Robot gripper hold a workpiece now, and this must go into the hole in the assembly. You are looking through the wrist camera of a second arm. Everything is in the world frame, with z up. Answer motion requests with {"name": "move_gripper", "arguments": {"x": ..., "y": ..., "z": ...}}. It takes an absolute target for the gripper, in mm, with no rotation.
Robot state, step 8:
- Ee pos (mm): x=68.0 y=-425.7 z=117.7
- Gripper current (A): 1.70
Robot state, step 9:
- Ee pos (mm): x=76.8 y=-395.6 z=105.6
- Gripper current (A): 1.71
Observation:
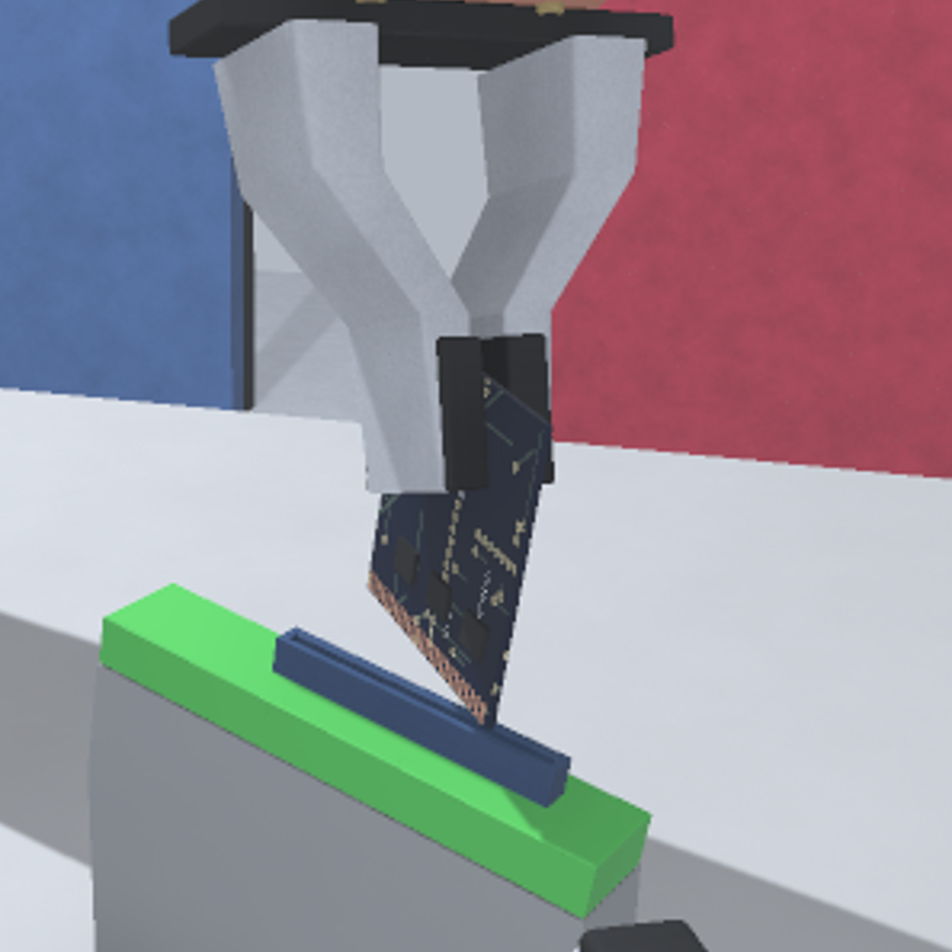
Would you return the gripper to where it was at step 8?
{"name": "move_gripper", "arguments": {"x": 68.0, "y": -425.7, "z": 117.7}}
